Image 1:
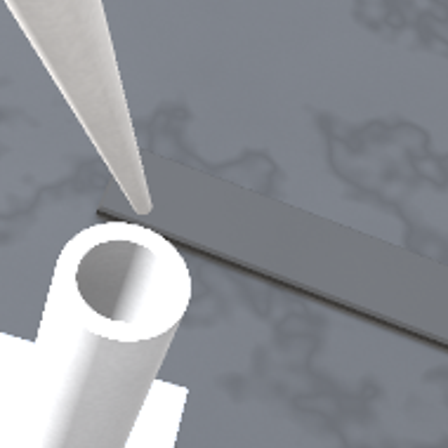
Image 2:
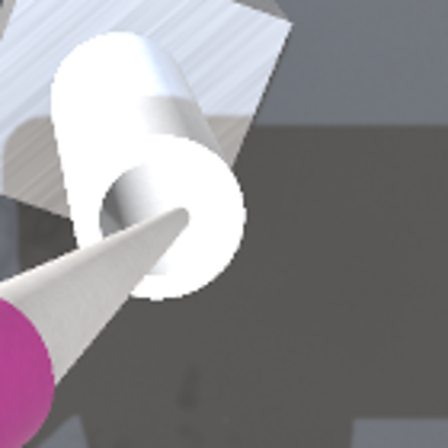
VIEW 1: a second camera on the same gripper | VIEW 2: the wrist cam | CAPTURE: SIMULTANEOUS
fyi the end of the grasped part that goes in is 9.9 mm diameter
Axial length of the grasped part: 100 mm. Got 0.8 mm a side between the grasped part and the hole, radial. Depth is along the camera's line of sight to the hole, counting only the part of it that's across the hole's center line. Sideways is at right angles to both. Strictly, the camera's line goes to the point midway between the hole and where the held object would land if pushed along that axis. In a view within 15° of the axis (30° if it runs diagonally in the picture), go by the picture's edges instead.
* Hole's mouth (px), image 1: (123, 280)
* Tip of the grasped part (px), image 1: (143, 207)
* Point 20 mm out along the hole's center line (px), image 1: (156, 186)
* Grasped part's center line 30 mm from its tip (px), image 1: (74, 44)
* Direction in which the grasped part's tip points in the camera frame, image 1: [0.31, 0.42, 0.85]
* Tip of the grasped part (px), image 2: (180, 217)
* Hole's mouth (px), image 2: (159, 218)
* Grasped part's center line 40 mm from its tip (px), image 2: (13, 342)
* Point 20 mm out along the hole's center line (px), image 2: (181, 284)
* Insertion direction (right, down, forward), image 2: [0.01, -0.27, 0.96]
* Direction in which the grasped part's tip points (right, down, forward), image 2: [0.41, -0.22, 0.88]
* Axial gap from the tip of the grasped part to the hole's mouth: 10.7 mm
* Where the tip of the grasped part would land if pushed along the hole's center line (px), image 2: (168, 184)
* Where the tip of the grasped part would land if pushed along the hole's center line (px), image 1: (126, 256)
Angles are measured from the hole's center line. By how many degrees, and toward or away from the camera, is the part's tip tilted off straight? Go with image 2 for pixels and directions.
11 degrees, away from the camera.
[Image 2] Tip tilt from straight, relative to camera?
11° away from the camera.
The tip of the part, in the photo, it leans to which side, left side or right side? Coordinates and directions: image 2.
right
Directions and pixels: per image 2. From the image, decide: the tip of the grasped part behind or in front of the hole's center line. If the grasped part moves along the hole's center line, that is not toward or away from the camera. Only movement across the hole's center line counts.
In front
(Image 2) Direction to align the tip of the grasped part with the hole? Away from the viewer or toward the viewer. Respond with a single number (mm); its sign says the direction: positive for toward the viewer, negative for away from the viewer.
-2.8
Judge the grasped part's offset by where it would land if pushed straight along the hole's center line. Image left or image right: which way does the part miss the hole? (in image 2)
Image right
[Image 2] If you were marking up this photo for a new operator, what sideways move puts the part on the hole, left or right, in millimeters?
Left, 1.9 mm
